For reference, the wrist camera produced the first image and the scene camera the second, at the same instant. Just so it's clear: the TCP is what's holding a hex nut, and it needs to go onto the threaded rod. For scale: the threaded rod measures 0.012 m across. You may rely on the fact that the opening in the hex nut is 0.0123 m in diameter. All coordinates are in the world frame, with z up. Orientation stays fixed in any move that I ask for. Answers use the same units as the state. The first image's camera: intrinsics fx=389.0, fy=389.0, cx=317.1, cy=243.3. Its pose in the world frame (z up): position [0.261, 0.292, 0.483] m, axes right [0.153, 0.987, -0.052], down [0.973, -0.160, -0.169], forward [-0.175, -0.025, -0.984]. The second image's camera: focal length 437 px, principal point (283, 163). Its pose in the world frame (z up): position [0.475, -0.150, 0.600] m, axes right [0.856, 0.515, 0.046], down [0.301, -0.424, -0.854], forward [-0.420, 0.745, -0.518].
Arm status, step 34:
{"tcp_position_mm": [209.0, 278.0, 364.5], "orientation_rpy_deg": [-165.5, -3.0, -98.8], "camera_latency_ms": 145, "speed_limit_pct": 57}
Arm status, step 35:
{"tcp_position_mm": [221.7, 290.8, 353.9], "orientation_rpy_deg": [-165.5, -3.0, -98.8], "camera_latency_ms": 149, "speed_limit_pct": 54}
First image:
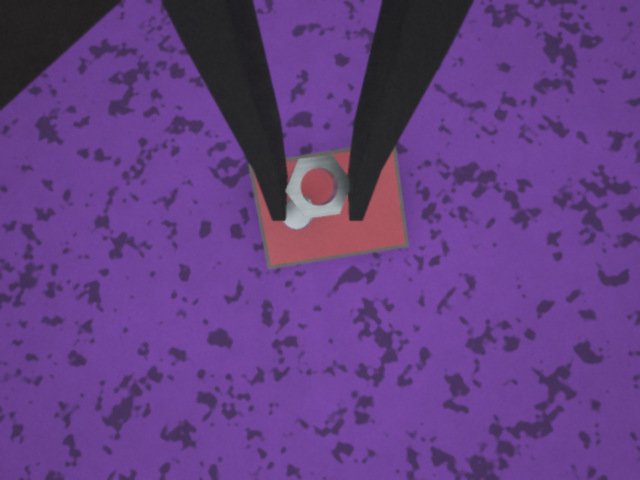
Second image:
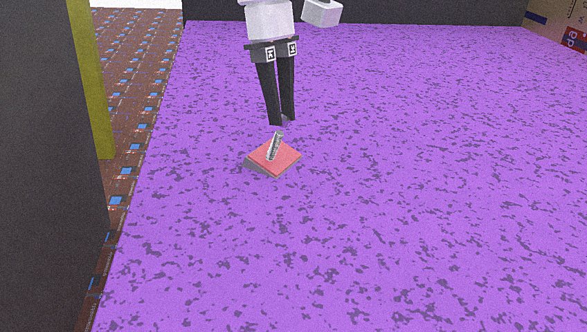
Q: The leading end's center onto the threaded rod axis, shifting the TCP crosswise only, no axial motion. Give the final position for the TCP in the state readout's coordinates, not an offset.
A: [230.1, 281.9, 351.1]

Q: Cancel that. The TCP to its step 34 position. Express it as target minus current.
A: [-12.7, -12.8, 10.6]

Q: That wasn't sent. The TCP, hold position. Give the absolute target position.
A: [221.7, 290.8, 353.9]
